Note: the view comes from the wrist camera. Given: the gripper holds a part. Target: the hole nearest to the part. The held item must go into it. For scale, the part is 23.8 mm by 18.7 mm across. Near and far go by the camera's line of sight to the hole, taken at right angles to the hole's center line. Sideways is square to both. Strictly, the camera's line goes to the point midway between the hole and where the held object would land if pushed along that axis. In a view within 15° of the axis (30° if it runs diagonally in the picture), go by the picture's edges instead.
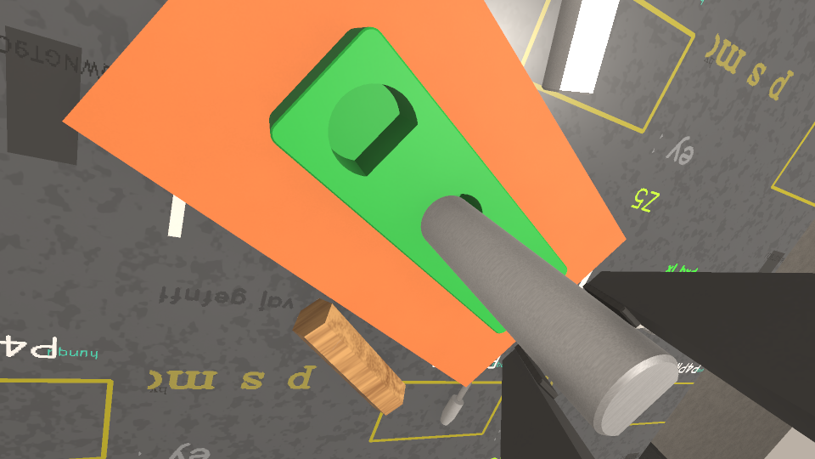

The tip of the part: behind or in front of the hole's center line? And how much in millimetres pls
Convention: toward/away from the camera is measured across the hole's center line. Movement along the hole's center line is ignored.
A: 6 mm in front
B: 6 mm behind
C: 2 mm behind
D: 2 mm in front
A
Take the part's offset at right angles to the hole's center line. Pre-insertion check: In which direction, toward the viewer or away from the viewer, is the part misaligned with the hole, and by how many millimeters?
Toward the viewer, 6 mm
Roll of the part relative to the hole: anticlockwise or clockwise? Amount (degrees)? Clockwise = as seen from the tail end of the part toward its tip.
0.0°
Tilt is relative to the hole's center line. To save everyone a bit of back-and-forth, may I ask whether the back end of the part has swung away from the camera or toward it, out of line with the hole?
Away
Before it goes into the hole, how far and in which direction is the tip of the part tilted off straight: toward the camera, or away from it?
2.3° toward the camera
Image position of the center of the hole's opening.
[457, 219]
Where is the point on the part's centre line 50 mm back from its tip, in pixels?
[514, 284]
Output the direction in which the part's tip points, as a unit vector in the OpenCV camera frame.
[-0.36, -0.43, 0.83]
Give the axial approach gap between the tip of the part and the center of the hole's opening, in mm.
2 mm
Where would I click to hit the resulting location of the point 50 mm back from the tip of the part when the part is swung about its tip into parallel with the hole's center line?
[507, 284]
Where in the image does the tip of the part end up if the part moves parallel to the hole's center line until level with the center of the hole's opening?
[443, 219]
